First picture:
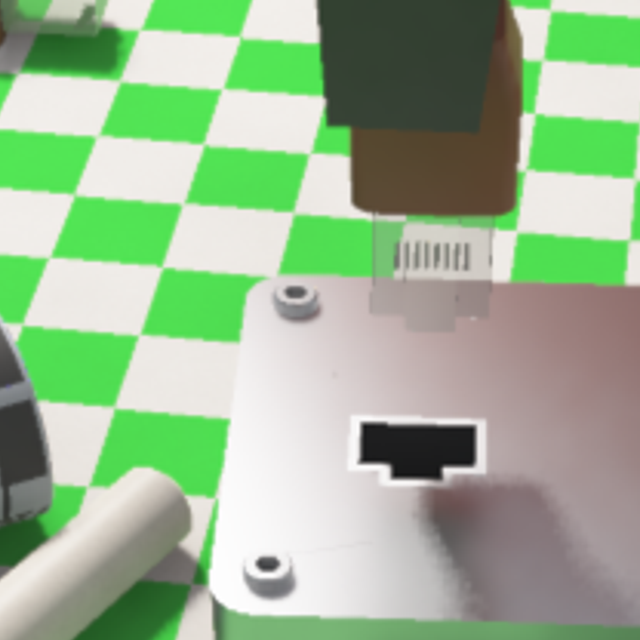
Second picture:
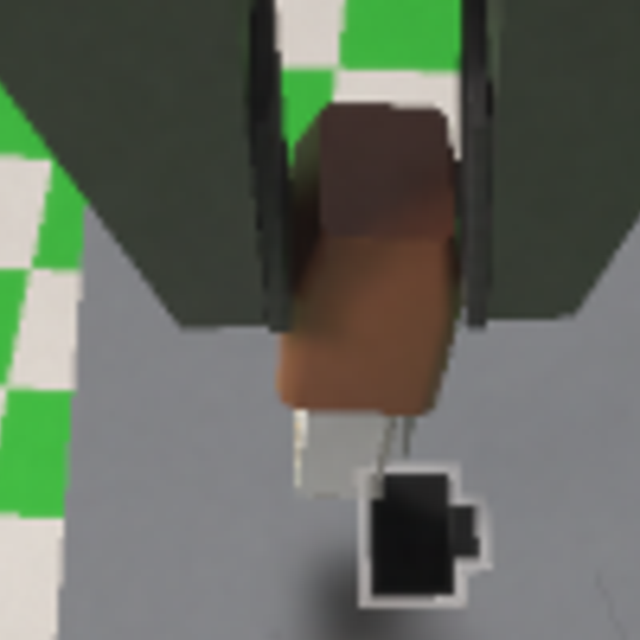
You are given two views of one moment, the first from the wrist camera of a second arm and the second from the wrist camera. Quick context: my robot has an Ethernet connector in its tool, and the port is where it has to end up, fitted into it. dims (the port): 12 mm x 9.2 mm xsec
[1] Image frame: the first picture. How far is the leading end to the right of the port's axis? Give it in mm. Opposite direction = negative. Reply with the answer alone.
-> 0.8
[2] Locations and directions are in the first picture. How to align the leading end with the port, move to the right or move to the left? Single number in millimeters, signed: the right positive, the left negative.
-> -0.8
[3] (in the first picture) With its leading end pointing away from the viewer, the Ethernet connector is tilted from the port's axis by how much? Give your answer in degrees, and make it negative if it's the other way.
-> 8
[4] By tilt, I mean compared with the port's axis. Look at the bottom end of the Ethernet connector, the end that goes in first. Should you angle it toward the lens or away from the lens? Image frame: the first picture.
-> toward
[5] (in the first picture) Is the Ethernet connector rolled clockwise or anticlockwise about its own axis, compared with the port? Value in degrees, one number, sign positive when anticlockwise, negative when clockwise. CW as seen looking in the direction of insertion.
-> 0
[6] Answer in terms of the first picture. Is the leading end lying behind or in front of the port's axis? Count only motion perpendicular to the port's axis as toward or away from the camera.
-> behind
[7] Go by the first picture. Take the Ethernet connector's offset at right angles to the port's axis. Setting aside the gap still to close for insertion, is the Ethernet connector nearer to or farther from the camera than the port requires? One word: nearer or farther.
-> farther
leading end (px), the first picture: (430, 295)
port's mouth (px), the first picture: (417, 445)
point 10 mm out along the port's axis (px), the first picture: (419, 366)
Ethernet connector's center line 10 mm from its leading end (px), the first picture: (432, 218)
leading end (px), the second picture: (335, 437)
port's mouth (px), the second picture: (410, 534)
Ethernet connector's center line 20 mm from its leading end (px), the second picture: (363, 290)
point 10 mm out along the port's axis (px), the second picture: (410, 472)
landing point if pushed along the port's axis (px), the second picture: (340, 528)
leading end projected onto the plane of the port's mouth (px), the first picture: (426, 409)
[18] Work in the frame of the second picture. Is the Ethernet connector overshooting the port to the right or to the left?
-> left
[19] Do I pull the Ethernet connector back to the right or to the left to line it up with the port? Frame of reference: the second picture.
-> right
